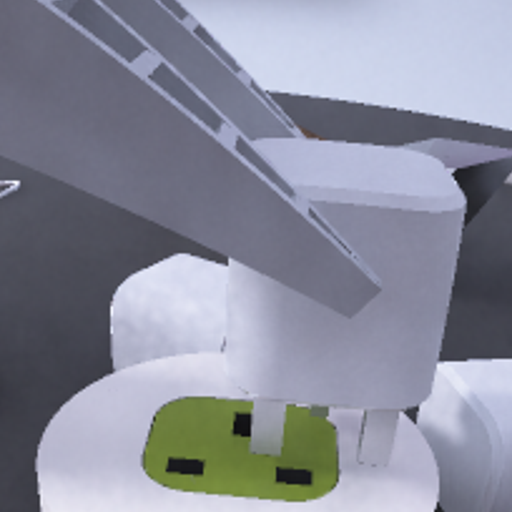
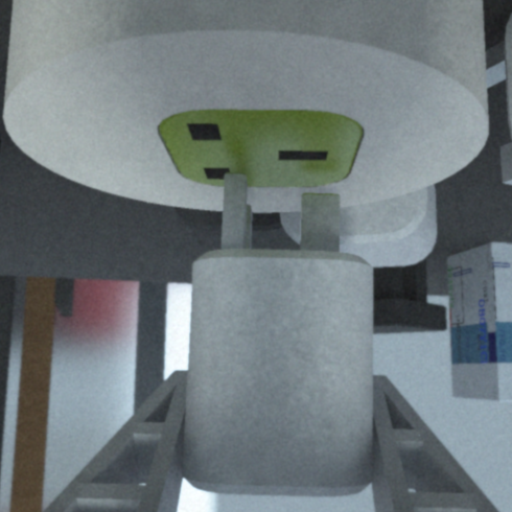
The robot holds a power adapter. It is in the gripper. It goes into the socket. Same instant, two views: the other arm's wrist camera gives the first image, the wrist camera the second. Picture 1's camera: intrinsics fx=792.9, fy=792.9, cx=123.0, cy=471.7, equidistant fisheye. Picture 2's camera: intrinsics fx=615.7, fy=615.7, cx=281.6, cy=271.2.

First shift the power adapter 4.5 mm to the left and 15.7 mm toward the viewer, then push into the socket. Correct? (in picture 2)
Yes. It's already straight, so go ahead.
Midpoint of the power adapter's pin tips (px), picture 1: (318, 428)
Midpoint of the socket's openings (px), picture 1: (243, 444)
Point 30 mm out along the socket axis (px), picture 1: (251, 315)
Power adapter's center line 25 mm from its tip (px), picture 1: (332, 323)
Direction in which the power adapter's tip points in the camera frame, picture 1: [0.03, 0.78, 0.62]
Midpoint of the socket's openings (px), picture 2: (262, 155)
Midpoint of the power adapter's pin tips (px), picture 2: (284, 194)
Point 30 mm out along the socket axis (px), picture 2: (260, 315)
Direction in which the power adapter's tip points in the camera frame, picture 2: [0.03, -0.99, 0.16]
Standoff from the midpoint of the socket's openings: 2.8 mm
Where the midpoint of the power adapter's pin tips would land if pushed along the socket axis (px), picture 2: (284, 181)
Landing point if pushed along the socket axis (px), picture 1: (317, 439)
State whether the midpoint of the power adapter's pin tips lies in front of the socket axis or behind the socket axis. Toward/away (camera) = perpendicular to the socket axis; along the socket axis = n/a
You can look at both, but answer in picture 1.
Behind
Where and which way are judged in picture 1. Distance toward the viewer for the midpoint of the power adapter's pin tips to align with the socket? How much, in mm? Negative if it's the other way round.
4.8
